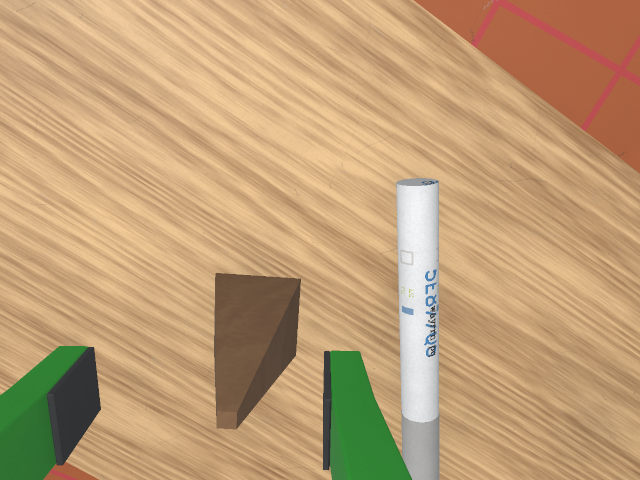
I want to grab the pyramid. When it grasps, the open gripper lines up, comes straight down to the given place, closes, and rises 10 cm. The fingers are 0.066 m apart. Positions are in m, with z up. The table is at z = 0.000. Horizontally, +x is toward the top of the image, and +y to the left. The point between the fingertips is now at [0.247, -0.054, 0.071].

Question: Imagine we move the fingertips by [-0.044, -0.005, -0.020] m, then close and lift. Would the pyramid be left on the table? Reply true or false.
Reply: true

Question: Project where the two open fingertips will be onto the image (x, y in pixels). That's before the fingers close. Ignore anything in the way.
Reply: [149, 458] and [337, 461]

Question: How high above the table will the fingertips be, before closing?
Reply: 0.050 m

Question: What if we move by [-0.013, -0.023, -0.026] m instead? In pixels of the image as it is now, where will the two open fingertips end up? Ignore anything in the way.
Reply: [200, 371] and [390, 374]
